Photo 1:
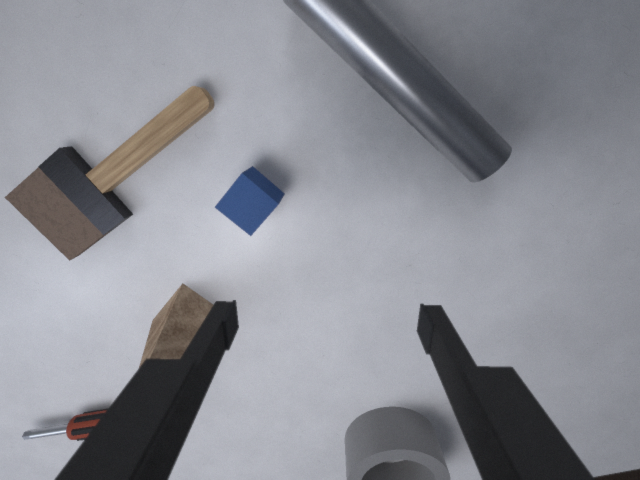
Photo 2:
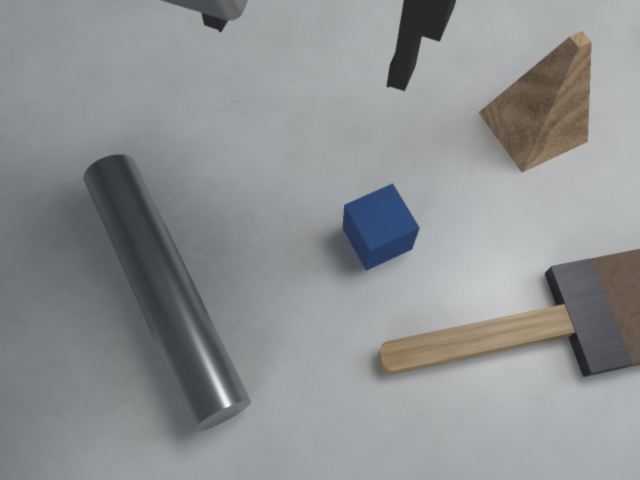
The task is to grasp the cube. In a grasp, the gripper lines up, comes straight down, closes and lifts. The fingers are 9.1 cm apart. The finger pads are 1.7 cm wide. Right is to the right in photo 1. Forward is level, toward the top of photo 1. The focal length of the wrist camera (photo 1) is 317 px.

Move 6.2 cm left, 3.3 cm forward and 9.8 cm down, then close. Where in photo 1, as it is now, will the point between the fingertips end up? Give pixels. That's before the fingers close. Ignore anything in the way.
[247, 202]

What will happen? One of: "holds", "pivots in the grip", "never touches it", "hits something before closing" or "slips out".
holds
